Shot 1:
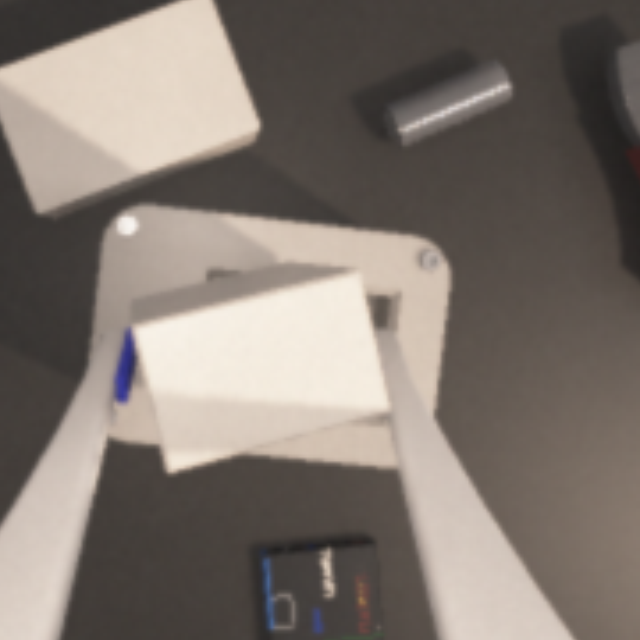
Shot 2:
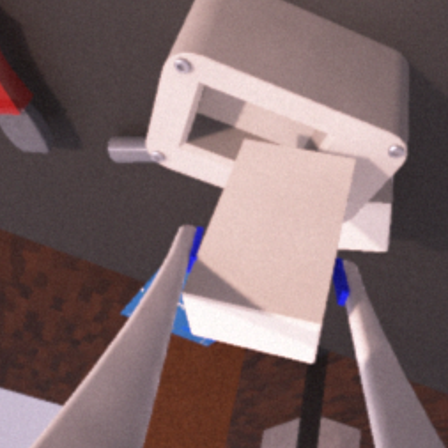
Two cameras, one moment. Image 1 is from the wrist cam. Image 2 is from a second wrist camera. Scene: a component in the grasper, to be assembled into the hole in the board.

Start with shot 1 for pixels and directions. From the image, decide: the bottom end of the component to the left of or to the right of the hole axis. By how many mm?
Left, 18 mm

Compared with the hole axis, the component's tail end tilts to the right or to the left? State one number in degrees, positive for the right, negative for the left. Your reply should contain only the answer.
5

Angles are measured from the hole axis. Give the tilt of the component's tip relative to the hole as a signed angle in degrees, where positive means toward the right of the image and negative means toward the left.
-5°
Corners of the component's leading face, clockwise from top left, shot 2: (247, 139), (353, 158), (345, 203), (248, 184)
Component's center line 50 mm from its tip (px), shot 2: (261, 294)
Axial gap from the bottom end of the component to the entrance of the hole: 3 mm

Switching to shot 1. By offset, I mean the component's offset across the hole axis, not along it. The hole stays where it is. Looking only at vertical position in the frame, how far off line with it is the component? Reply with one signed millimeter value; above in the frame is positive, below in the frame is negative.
+5 mm
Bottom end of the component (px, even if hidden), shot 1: (222, 330)
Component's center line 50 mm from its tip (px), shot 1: (253, 360)

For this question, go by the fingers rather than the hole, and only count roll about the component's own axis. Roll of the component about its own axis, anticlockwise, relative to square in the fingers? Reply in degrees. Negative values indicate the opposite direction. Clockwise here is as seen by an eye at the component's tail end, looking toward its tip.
13
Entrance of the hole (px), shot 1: (297, 348)

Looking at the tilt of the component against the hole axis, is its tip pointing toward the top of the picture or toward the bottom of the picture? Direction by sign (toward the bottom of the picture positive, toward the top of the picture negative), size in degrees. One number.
-1
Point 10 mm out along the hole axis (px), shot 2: (246, 164)

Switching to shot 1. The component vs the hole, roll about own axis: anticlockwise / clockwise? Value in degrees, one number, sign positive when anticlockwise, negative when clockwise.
20

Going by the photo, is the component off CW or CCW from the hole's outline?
It's off 20° CCW.
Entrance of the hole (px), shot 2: (252, 142)
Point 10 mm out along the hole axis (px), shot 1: (302, 353)
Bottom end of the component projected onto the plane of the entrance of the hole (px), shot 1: (221, 329)
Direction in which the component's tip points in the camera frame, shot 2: [0.25, -0.76, 0.60]
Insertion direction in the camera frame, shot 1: [-0.06, -0.03, 1.00]
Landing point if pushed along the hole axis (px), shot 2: (299, 165)
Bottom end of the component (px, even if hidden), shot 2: (297, 172)

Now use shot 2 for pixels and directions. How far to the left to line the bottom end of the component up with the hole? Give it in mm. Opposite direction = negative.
17
